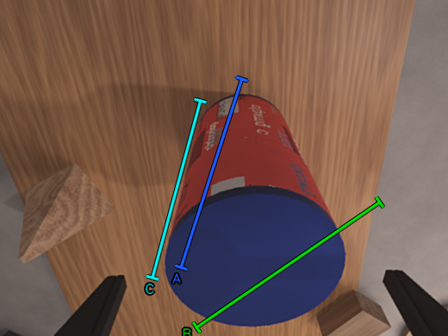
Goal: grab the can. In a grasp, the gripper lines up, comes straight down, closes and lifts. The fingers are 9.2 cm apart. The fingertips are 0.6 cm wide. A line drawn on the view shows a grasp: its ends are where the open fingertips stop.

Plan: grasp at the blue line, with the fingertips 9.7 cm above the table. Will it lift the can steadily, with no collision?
No.
